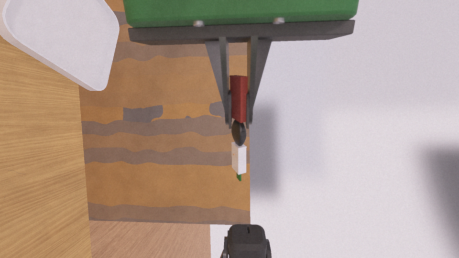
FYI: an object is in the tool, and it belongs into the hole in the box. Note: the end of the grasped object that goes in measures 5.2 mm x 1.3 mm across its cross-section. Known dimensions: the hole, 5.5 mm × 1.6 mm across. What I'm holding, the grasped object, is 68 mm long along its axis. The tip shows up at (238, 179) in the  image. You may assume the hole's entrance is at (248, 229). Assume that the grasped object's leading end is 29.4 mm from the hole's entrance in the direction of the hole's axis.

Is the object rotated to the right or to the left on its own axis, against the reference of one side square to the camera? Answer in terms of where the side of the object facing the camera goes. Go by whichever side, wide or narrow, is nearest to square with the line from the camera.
right
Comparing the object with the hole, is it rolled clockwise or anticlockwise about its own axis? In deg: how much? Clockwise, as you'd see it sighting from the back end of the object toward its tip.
Unclear from this view: somewhere between 19° anticlockwise and 55° anticlockwise. A closer look or another angle would help.
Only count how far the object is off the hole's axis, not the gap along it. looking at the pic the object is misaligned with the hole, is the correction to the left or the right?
to the right
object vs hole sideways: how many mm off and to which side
6.5 mm, left
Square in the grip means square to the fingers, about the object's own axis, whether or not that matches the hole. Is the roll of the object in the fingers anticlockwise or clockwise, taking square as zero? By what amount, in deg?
Hard to tell from this view: probably between 5° anticlockwise and 40° anticlockwise. A closer look or another angle would help.
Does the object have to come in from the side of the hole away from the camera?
Yes
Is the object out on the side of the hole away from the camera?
Yes
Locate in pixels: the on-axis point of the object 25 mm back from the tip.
(238, 145)
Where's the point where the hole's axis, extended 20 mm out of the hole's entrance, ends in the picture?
(248, 204)
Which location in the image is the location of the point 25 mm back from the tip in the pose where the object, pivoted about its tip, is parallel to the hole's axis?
(238, 145)
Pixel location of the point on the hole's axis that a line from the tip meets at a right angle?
(249, 192)
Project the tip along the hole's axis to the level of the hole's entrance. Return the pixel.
(239, 213)
